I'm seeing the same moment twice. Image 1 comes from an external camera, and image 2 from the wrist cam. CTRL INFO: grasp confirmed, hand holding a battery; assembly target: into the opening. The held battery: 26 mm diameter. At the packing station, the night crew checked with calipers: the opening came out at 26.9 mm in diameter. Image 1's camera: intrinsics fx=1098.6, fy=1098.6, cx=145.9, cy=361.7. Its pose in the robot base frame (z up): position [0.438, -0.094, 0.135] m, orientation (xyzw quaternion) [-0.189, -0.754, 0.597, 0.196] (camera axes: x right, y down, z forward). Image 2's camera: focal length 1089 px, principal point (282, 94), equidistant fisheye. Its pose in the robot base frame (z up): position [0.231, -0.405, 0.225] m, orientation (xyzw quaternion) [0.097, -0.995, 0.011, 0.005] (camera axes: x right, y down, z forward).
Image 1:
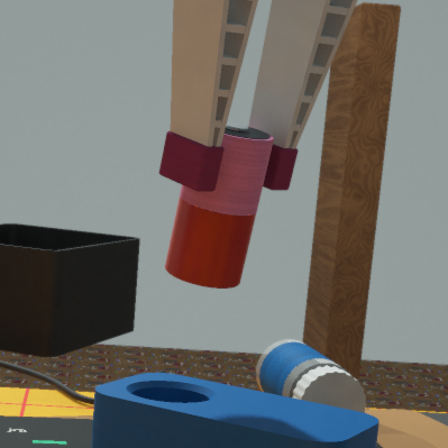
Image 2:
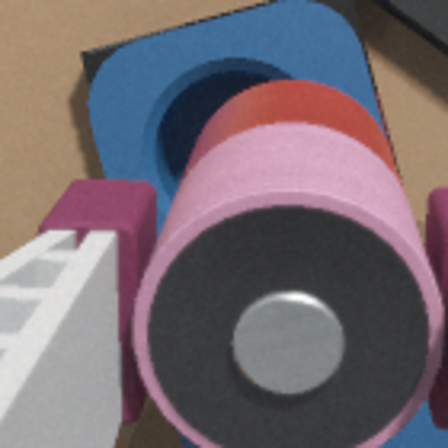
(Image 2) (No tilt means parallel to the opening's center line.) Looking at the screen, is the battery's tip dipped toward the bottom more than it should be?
No
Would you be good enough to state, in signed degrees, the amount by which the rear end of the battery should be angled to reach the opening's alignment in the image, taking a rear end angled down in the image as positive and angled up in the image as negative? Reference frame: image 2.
-12°
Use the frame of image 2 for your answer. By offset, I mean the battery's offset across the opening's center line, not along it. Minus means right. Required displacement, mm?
8 mm
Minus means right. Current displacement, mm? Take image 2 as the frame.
-8 mm
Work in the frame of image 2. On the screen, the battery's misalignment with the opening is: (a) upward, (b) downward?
(b) downward
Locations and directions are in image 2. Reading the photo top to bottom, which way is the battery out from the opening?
Toward the bottom
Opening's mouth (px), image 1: (171, 391)
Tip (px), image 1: (202, 275)
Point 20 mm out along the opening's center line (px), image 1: (175, 333)
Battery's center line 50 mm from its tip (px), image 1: (234, 129)
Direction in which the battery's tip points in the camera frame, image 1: [-0.19, 0.91, 0.37]
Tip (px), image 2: (292, 180)
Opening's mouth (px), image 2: (235, 152)
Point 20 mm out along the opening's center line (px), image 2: (231, 157)
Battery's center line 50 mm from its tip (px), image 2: (288, 340)
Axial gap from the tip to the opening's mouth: 40 mm
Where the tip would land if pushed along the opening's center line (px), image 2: (287, 166)
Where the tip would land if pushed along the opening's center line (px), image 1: (193, 390)
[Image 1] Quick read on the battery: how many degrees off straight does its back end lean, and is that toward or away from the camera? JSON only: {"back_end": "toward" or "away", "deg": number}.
{"back_end": "toward", "deg": 10}
